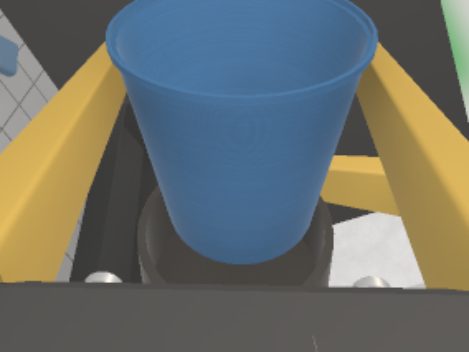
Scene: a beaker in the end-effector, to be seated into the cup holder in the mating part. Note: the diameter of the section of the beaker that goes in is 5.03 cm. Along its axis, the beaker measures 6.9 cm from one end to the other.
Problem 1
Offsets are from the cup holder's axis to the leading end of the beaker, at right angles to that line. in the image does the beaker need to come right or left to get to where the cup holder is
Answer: left

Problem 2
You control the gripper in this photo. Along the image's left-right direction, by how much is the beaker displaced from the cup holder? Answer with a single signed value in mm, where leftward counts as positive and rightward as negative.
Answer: -2 mm

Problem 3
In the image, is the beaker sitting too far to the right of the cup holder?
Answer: Yes

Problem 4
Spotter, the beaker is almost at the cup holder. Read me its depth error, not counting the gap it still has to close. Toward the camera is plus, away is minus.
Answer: -7 mm
